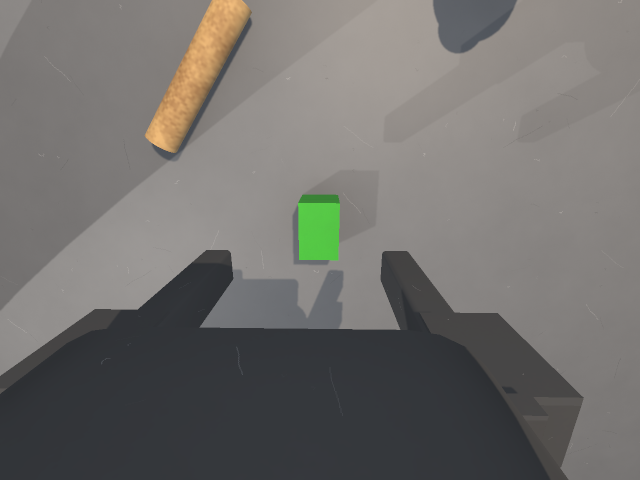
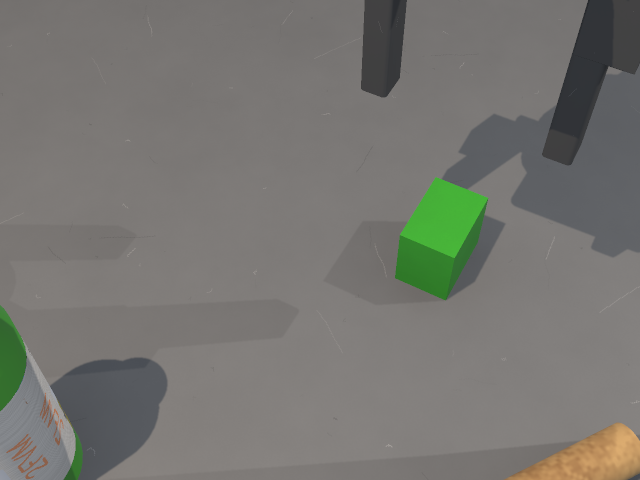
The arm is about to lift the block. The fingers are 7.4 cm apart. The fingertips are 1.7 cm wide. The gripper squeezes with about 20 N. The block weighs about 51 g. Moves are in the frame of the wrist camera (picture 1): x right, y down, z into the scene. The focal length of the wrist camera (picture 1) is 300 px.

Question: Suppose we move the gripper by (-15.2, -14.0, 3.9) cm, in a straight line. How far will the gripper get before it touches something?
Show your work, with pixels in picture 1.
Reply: Path of the gripper's tip: (306, 265) to (67, 38)
Height above the table: 12.2 cm to 4.6 cm
Nothing is in the way.
Answer: All the way

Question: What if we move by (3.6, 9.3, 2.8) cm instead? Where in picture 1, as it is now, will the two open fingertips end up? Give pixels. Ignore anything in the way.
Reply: (307, 416) and (432, 418)

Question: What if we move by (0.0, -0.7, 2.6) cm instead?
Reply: (245, 249) and (371, 250)

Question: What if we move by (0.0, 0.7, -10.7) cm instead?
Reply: (18, 376) and (533, 384)

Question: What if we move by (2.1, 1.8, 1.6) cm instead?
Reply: (278, 294) and (411, 296)

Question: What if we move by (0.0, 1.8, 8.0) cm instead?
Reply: (263, 279) and (359, 280)

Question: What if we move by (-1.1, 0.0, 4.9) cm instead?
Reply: (237, 258) and (348, 259)

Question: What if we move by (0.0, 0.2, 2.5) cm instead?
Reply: (245, 265) and (371, 266)

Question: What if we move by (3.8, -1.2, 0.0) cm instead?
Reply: (309, 241) and (457, 242)
